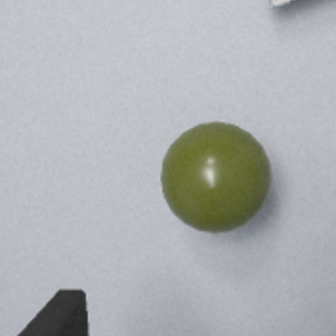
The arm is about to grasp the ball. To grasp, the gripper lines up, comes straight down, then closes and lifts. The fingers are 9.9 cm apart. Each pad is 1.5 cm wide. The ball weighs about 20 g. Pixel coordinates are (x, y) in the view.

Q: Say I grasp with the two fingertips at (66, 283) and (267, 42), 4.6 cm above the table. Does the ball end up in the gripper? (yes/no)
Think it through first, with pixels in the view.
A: Way in: clear.
Between the pads: nothing. They close 0.9 cm short of it.
Answer: no
